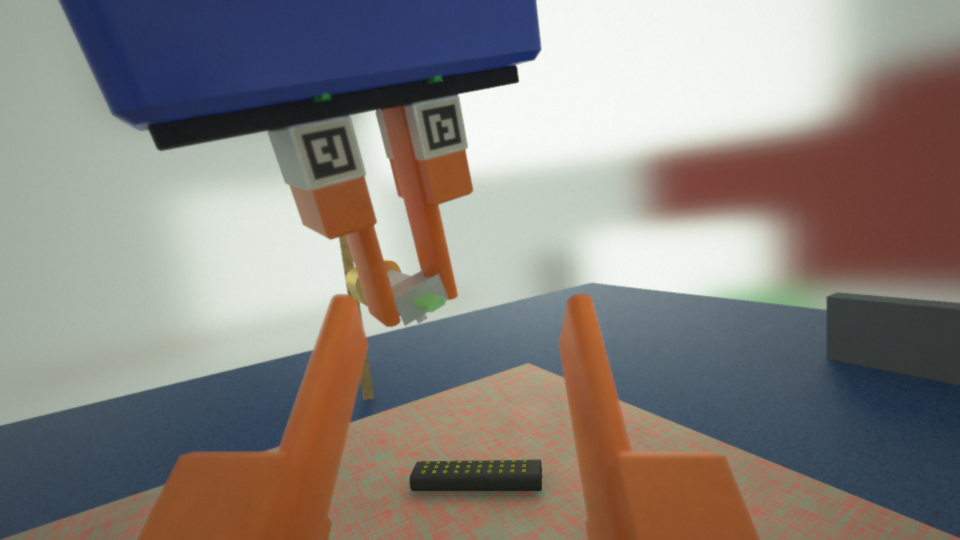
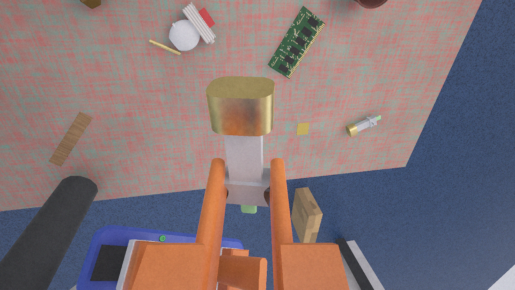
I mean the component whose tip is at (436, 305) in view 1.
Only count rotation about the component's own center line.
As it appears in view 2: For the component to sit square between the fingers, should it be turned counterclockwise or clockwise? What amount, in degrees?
counterclockwise, 6.7°

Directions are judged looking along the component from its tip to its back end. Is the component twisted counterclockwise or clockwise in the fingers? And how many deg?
counterclockwise, 6.7°

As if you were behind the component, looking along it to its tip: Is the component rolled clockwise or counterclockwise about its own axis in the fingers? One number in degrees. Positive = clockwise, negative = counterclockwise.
6.7
